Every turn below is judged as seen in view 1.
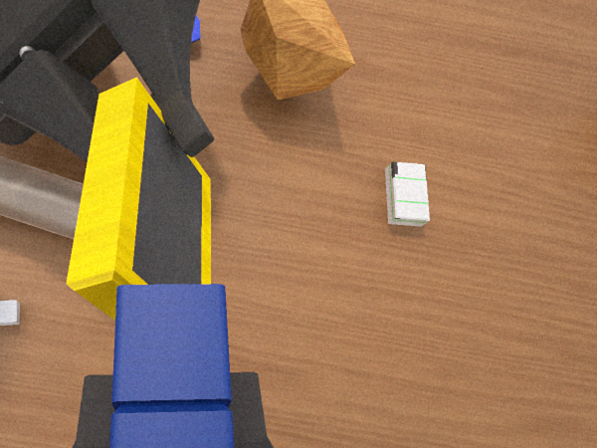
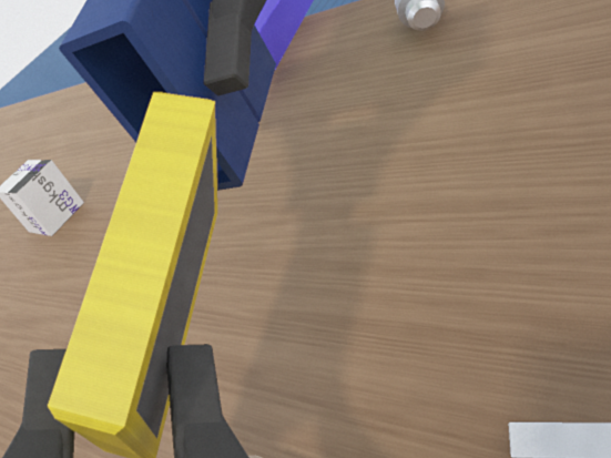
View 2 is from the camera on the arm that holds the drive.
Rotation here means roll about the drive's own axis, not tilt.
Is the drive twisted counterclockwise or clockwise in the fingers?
Clockwise
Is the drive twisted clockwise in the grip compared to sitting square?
Yes
